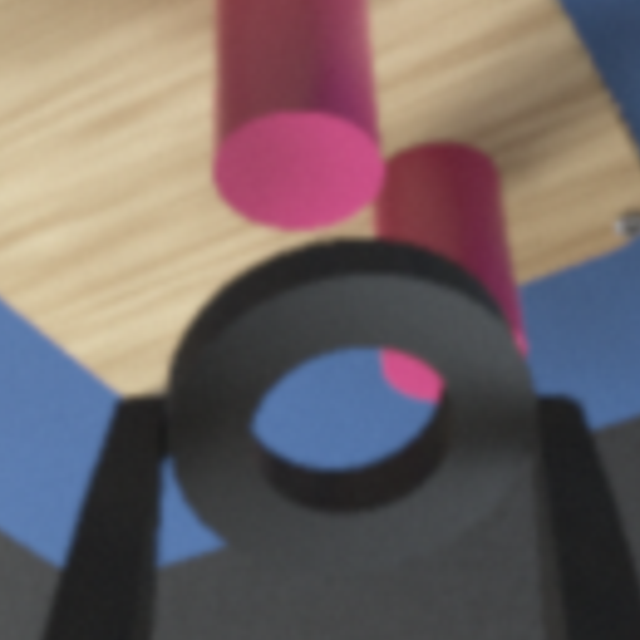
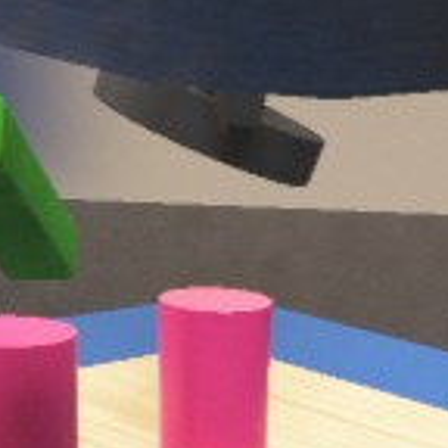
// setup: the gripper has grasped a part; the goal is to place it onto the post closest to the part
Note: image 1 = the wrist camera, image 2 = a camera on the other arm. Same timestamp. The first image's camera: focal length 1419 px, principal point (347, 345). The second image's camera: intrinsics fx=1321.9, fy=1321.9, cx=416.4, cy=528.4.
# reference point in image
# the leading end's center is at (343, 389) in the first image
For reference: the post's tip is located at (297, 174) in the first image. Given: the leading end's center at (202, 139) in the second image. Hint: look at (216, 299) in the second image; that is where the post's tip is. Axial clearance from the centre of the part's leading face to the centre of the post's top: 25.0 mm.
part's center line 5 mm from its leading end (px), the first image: (351, 421)
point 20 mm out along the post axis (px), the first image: (303, 327)
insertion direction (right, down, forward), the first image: [-0.05, -0.80, 0.60]
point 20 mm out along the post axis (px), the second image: (218, 170)
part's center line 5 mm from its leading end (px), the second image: (214, 107)
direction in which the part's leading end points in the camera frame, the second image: [-0.41, 0.86, 0.31]
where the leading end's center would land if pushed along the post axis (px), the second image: (200, 304)
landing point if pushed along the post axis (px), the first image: (332, 196)

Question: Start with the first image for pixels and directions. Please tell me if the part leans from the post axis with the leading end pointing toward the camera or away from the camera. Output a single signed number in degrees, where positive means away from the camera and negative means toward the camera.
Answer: +19.0

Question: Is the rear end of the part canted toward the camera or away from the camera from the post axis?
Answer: toward

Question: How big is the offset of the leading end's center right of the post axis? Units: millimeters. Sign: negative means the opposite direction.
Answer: +3.5

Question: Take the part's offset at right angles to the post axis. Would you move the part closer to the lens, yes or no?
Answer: Yes
